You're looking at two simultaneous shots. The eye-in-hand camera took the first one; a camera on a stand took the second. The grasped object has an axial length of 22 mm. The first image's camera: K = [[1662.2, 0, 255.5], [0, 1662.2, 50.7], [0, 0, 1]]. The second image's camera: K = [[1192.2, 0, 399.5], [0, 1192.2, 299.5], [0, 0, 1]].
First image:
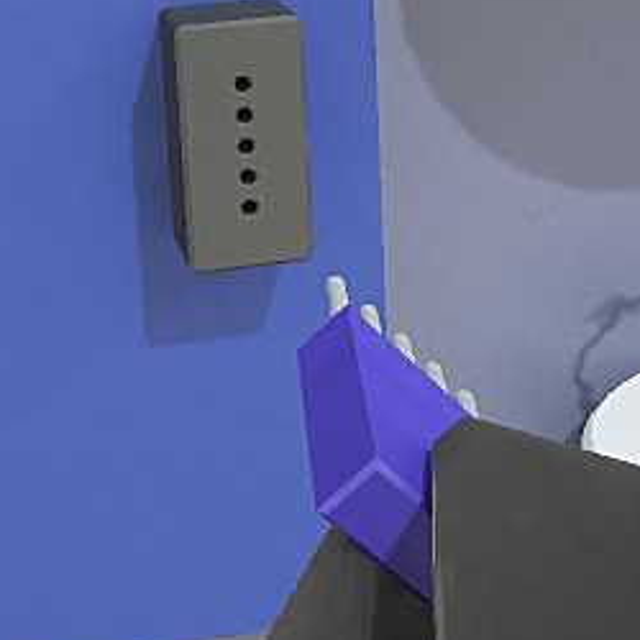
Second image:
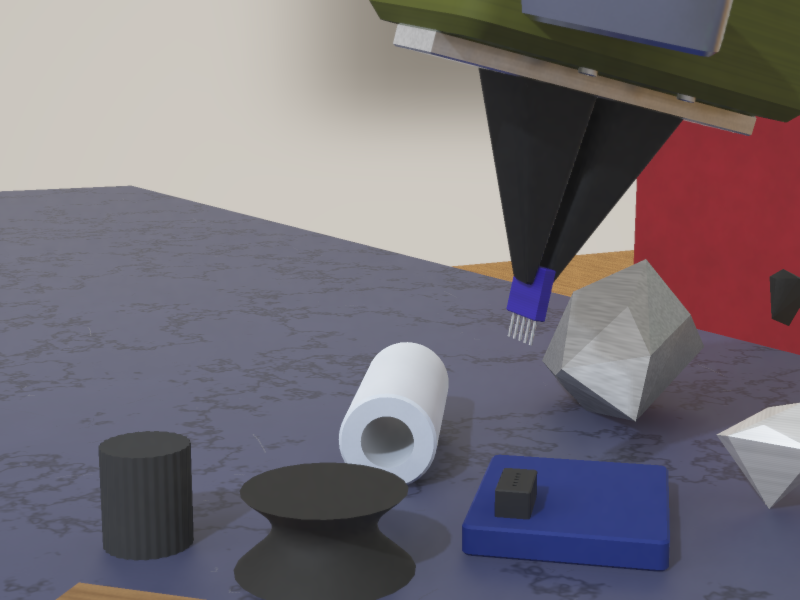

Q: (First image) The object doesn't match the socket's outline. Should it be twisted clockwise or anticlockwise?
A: clockwise

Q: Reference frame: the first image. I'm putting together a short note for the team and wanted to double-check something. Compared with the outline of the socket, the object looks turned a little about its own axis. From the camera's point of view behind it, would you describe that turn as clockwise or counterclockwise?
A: Counterclockwise

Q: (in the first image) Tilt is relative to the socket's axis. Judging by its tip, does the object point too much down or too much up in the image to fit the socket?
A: up

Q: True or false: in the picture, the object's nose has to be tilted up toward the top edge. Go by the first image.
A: False

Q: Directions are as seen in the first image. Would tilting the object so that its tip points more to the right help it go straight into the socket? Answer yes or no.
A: no

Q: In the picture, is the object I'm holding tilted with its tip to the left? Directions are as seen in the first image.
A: No

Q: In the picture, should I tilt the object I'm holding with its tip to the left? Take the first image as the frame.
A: Yes
